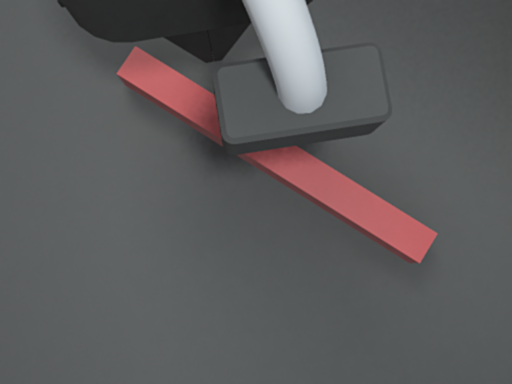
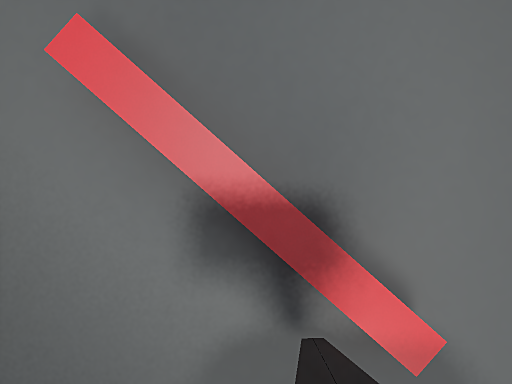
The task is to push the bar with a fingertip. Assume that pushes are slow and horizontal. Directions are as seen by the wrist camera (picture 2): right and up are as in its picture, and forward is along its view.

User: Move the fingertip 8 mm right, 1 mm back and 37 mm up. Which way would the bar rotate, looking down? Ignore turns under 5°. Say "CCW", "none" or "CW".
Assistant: CCW

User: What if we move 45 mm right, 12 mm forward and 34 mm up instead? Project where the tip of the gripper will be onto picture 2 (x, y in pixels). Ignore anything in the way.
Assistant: [415, 256]

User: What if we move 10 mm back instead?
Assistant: [317, 372]

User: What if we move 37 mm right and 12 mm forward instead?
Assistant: [396, 339]

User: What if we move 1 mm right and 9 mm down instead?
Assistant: [314, 379]
